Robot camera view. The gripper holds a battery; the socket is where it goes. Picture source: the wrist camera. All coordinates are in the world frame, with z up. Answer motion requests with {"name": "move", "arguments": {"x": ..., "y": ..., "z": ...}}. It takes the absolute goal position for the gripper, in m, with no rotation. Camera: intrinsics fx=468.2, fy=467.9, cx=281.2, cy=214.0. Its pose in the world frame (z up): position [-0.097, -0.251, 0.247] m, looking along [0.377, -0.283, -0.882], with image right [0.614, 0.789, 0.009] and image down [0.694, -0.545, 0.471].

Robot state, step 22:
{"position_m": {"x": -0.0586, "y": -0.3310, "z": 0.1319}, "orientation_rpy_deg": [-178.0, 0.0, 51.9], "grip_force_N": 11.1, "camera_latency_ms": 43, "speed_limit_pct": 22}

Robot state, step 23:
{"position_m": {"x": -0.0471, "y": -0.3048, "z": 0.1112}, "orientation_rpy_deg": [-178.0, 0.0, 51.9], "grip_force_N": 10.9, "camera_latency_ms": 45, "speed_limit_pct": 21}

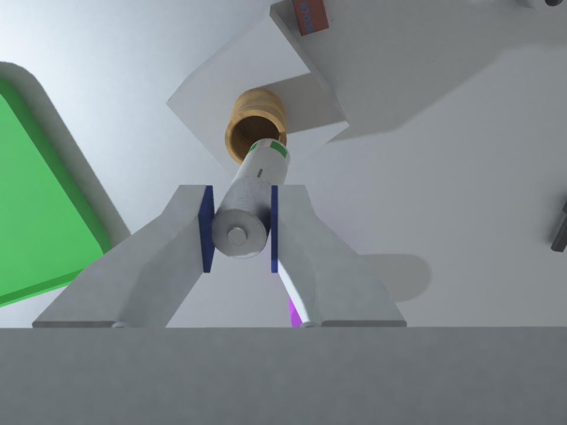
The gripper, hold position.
{"name": "move", "arguments": {"x": -0.0471, "y": -0.3048, "z": 0.1112}}

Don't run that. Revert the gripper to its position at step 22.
{"name": "move", "arguments": {"x": -0.0586, "y": -0.3310, "z": 0.1319}}

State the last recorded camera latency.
45 ms
